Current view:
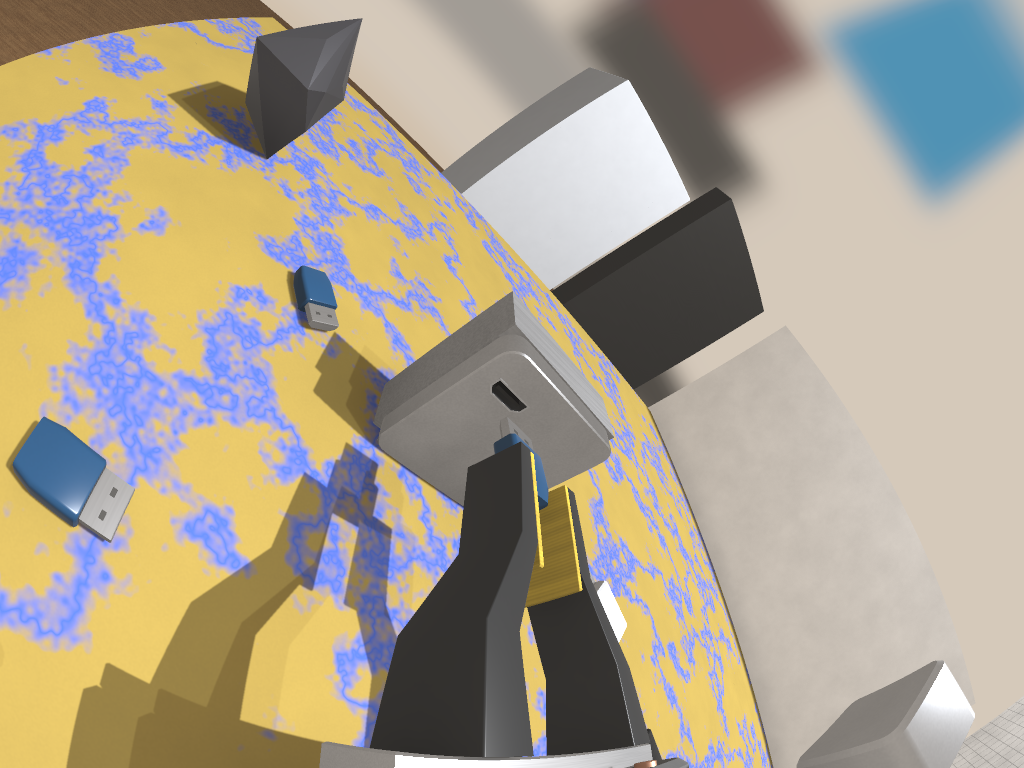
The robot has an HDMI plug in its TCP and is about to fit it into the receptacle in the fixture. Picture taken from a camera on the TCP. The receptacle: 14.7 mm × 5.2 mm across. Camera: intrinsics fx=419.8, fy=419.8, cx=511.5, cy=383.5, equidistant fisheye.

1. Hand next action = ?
Swing the HDMI plug's back end 5° left, pivoting on its tip. Twist it 3° counterclockwise, as seen from its back end. Shift the HDMI plug 1.5 mm left and 6.8 mm to the near side. Then push it straight in.
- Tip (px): (513, 431)
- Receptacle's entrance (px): (507, 397)
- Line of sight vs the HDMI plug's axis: 44°
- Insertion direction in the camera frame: [-0.03, -0.62, 0.78]
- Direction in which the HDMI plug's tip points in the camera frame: [-0.13, -0.60, 0.79]

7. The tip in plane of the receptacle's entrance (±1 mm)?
No
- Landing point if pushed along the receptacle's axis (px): (512, 412)
